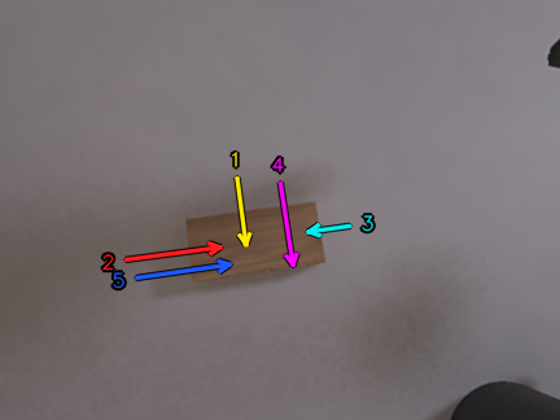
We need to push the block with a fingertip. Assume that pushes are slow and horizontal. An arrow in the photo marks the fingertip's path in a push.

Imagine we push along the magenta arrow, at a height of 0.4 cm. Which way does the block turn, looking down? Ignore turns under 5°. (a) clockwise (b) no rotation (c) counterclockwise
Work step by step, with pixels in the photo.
The push goes from [280, 183] to [293, 265].
In the photo, it goes mostly down.
The center of mass is at [255, 242].
The push's line passes right of the center of mass.
Pushing down, right of the center of mass, turns it clockwise.
Answer: a
